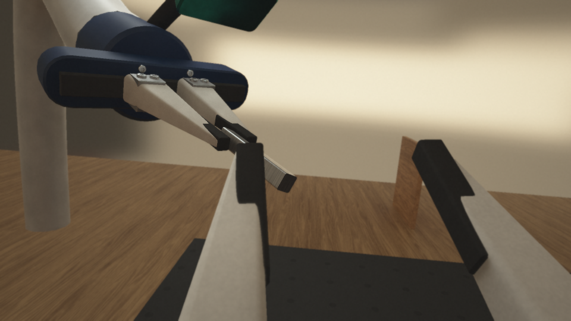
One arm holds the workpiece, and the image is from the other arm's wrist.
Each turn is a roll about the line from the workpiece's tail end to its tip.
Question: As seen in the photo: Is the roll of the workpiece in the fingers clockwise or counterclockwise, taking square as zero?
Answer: clockwise
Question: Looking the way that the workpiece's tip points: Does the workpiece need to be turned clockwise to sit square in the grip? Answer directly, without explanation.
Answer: yes
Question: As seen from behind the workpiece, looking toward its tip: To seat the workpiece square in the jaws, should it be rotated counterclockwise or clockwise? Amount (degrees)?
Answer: clockwise, 22.0°
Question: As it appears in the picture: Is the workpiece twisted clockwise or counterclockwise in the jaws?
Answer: clockwise
